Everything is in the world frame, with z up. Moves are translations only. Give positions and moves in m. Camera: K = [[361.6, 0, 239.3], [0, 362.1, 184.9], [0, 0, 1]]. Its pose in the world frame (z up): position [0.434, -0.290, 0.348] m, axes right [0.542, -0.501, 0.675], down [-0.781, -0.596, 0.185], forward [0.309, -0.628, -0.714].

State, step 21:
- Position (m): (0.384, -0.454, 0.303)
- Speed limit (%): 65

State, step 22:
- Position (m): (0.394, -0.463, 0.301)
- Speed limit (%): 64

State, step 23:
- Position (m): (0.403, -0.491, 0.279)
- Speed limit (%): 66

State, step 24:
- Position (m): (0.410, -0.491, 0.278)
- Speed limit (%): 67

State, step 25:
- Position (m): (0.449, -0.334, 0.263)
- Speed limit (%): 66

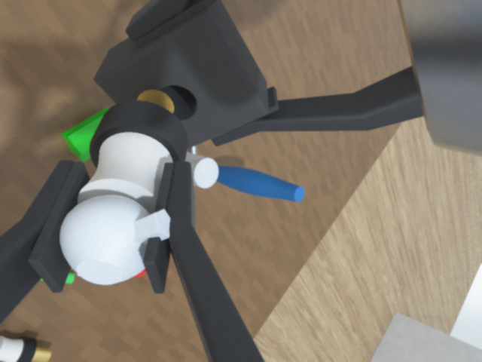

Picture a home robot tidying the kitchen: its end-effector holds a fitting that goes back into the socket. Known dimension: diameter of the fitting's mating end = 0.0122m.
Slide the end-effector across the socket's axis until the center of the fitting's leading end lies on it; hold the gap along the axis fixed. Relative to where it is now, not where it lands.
(0.004, -0.003, 0.004)

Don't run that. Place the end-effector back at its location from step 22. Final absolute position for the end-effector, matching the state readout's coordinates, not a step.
(0.394, -0.463, 0.301)
